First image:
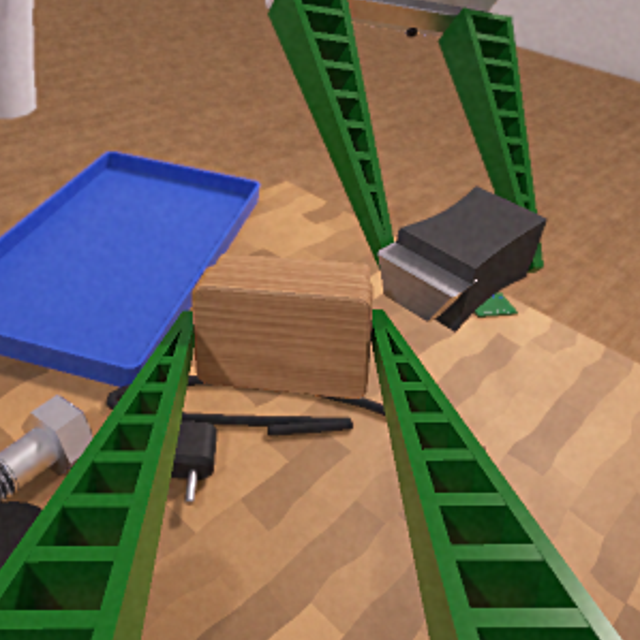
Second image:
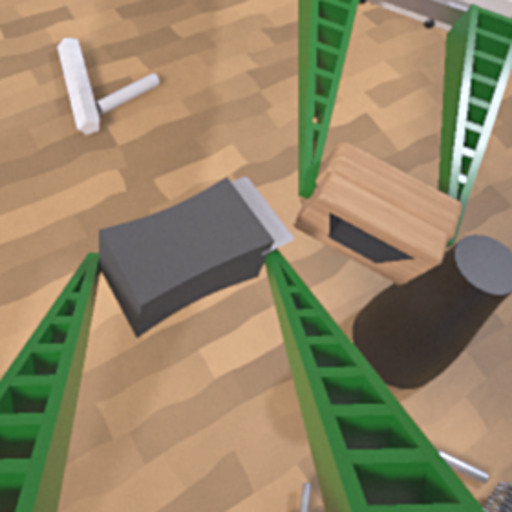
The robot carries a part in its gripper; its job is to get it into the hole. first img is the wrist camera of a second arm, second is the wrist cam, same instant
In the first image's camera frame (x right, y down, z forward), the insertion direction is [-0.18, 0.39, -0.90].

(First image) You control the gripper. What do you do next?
Tilt the part's back end 33° to the left and 7° away from the viewer, pivoting on its leading end. Twist it 10° clockwise, as seen from its back end. Move the part 34 mm to the left and 5 mm away from the viewer. Then slide it straight in.
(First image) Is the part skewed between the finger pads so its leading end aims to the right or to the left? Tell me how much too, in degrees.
60° left
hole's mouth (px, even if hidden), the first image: [293, 300]
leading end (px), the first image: [409, 291]
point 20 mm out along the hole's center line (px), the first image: [303, 270]
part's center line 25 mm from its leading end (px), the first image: [453, 262]
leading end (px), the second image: [265, 216]
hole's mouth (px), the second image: [362, 243]
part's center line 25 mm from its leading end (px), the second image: [204, 245]
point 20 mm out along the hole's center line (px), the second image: [343, 292]
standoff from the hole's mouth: 10 mm
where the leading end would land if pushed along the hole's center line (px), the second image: [276, 195]
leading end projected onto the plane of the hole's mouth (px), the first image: [409, 307]
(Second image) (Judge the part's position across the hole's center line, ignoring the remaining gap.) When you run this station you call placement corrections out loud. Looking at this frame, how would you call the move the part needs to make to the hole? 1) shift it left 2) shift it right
2
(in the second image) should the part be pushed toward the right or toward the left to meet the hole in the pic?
toward the right
